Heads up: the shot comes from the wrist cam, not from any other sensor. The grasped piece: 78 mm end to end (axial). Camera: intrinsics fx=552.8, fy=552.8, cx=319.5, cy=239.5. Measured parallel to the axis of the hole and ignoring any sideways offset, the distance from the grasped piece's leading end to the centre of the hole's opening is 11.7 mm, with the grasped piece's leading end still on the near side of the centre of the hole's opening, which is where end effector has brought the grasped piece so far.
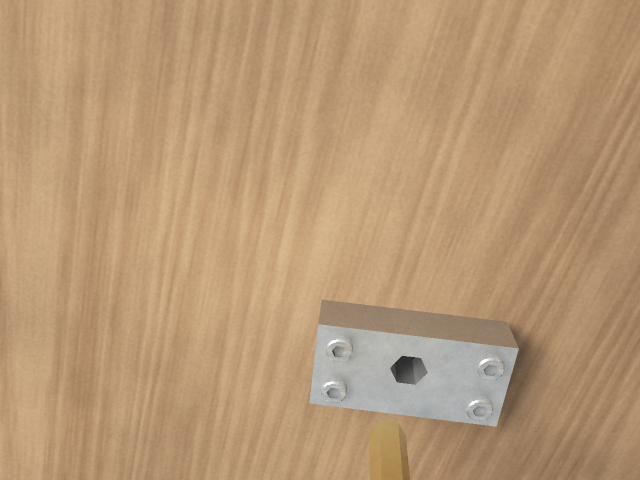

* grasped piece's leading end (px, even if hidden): [387, 432]
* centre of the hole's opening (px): [408, 370]
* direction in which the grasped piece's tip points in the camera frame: [0.07, -0.40, 0.92]
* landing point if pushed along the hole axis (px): [385, 398]
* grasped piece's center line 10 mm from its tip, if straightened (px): [389, 467]
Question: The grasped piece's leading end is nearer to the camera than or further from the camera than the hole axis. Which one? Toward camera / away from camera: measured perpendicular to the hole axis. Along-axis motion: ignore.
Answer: further
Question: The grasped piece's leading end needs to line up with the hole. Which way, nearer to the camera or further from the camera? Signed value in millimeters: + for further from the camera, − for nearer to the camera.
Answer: -7.7
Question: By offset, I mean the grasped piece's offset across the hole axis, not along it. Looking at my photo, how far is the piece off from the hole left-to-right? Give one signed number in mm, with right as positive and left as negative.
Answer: -6.1 mm
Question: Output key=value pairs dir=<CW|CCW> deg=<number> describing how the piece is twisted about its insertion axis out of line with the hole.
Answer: dir=CCW deg=3.6
